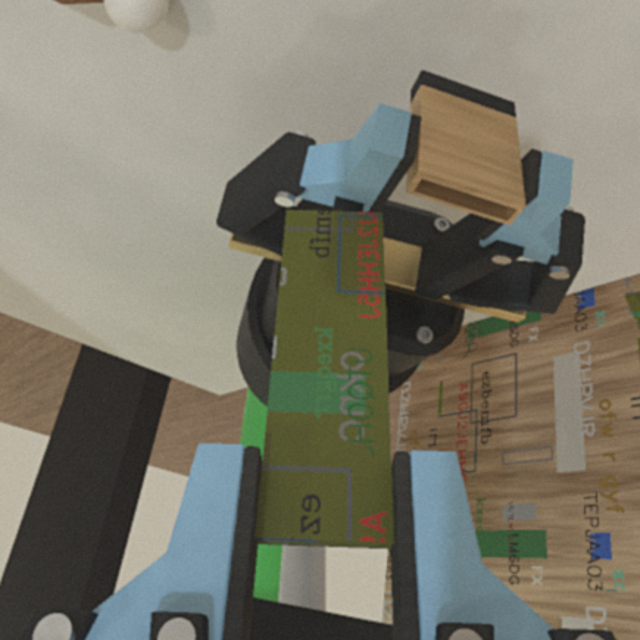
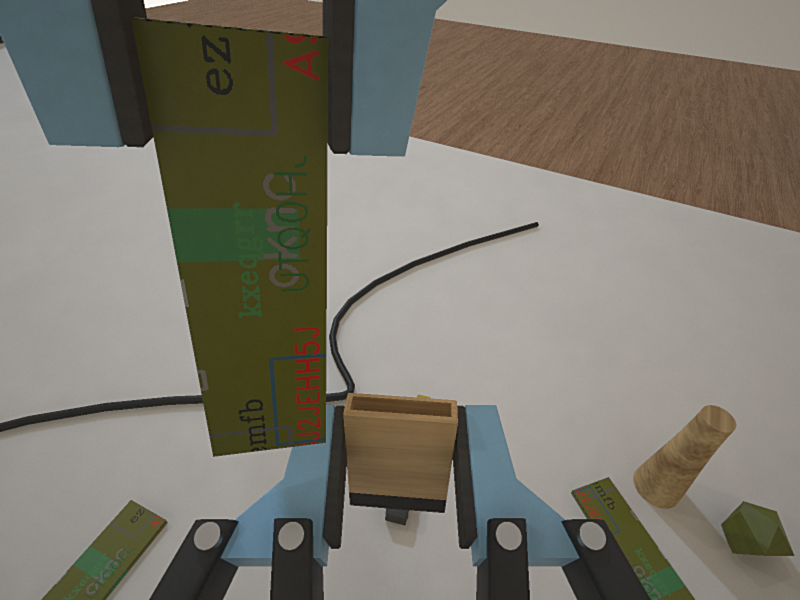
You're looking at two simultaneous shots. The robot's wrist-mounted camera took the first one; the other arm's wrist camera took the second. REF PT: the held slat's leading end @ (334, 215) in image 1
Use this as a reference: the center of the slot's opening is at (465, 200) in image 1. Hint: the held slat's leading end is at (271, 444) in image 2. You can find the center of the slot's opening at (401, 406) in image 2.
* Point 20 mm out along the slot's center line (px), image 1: (468, 279)
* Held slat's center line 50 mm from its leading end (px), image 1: (327, 436)
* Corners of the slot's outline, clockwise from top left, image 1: (421, 178), (517, 209), (507, 221), (413, 191)
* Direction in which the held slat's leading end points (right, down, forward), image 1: [0.03, -0.77, 0.64]
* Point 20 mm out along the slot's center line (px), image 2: (403, 331)
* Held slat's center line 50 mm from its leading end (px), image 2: (248, 178)
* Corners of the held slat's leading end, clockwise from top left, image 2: (214, 446), (324, 432), (325, 443), (213, 457)
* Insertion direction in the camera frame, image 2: [-0.02, 0.83, 0.56]
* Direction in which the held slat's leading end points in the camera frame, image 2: [-0.09, 0.85, 0.51]
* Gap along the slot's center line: 2 mm
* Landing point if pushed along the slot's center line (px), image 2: (272, 451)
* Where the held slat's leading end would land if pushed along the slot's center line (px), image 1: (335, 208)

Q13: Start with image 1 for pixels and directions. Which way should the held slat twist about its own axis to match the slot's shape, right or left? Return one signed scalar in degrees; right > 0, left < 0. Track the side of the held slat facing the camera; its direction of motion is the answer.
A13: 18

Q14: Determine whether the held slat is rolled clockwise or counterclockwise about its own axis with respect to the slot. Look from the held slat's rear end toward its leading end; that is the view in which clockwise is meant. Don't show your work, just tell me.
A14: Counterclockwise

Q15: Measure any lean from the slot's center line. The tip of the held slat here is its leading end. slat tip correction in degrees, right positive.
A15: 5

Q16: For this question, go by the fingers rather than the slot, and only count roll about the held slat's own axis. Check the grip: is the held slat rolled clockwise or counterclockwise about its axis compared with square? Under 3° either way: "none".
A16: none

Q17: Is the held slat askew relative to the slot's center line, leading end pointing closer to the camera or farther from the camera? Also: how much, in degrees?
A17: Farther, 2°

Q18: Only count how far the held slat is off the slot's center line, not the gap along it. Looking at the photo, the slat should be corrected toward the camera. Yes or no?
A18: Yes

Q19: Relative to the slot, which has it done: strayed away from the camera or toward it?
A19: away

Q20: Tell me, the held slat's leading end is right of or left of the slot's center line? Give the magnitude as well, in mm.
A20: Left, 27 mm
